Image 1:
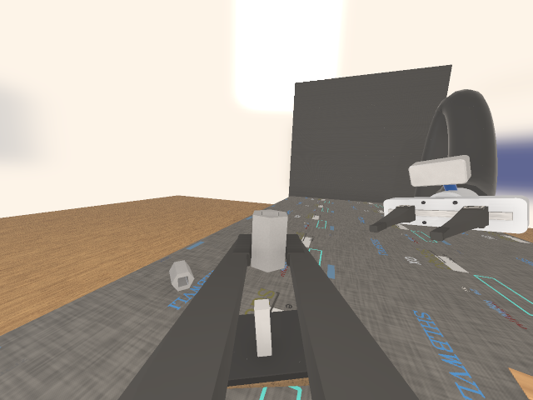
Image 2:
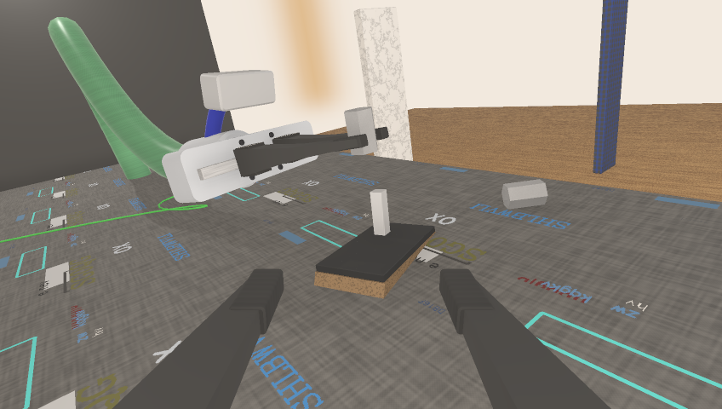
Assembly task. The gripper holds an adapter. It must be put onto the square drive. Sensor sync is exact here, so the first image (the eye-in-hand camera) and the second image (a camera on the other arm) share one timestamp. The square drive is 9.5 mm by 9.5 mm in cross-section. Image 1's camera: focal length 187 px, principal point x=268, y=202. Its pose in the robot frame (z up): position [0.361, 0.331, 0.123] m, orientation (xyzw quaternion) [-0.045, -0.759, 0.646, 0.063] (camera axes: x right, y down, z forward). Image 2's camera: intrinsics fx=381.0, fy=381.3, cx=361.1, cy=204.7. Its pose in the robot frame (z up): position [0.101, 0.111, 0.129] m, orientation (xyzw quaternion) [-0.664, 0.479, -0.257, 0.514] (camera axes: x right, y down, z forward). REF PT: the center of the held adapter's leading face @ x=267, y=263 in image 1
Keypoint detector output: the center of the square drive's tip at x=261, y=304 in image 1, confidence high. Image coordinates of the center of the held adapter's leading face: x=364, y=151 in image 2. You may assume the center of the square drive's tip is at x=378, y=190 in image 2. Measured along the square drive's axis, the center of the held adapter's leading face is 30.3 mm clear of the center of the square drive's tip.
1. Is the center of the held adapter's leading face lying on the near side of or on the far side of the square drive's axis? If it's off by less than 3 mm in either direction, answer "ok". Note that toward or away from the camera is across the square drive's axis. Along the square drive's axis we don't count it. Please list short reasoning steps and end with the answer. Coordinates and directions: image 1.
Image 1: leading end at x=267, y=263, square drive at x=261, y=304
Image 2: leading end at x=364, y=151, square drive at x=378, y=190
Let g be the gap along the axis, d the offset away from image 1's camera, and s the offset to the right in image 1
s ≈ 5.2 mm
In image 1 it looks 21.0 mm out along the axis: 0.79 g + 0.61 d - 0.01 s = 21.0
In image 2 it looks -6.8 mm across the axis (right is positive): 0.87 d - 0.49 s = -6.8
Solving: g = 30.4 mm, d = -4.9 mm
=> near side
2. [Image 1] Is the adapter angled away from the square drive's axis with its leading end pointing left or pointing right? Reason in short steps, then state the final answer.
Leading end at x=267, y=263
20 mm back along its center line: x=269, y=230
If it were straight, that would be at x=265, y=230
The difference has a component of 3.4 px right
At about 1.75 px/mm, that's 3.4 / 1.75 = 1.9 mm
Its tail end leans asin(1.9 / 20) = 5° that way, so its leading end points left
=> left
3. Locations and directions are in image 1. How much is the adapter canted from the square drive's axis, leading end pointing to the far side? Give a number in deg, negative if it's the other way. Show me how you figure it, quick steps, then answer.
Leading end at x=267, y=263
20 mm back along its center line: x=269, y=230
If it were straight, that would be at x=265, y=230
The difference has a component of 0.1 px to the near side
At about 0.54 px/mm, that's 0.1 / 0.54 = 0.2 mm
Its tail end leans asin(0.2 / 20) = 1° that way, so its leading end points to the far side
=> 1
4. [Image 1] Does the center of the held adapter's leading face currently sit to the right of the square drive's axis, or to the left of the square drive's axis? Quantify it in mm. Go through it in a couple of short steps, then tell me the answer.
Leading end at x=267, y=263, square drive at x=261, y=304
Gap along the axis ≈ 30.3 mm
Pushed straight on, it lands at x=270, y=309
Its miss has a component of 8.3 px right
Scale that way ≈ 1.6 px/mm
Offset = 8.3 / 1.6 = 5.2 mm
=> 5.2 mm right
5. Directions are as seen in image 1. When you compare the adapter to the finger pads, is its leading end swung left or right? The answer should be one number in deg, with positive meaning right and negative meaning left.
-3
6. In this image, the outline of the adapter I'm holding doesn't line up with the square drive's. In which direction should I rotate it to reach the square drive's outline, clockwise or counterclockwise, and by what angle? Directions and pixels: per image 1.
Counterclockwise, 4°.
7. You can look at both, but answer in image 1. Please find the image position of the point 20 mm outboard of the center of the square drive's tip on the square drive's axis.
x=259, y=275
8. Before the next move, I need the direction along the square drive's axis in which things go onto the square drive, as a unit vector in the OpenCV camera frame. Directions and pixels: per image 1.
[0.05, 0.99, 0.16]
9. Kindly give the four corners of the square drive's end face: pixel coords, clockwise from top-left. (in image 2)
x=369, y=192, x=375, y=189, x=386, y=189, x=380, y=192
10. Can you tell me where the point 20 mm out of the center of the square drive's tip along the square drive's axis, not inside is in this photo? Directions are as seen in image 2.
x=375, y=164
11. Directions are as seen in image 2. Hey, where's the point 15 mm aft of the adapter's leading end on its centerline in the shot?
x=361, y=130
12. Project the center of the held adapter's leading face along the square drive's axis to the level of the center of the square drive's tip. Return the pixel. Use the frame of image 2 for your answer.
x=369, y=192
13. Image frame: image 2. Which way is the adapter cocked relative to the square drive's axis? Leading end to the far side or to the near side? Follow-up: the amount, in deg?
5° to the far side
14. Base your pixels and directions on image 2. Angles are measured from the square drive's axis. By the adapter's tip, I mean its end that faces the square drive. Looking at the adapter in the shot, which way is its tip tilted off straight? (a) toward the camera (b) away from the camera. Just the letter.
b
